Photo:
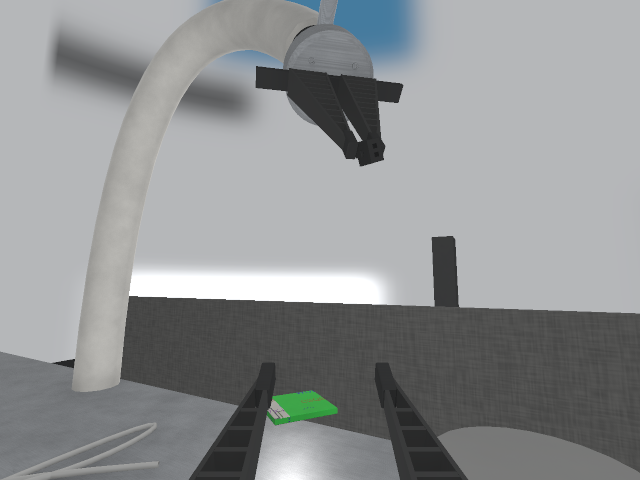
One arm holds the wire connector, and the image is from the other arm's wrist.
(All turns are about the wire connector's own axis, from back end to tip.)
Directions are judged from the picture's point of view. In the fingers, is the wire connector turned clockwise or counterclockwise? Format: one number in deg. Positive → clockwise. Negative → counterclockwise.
-18.0

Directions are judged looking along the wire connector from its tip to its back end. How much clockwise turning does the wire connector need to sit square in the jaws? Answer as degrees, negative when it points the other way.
18.0

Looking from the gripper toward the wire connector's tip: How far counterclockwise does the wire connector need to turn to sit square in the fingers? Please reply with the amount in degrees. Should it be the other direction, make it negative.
18.0

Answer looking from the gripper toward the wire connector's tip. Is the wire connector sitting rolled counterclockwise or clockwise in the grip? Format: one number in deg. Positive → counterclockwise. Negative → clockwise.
-18.0

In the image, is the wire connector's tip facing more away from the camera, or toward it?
Toward
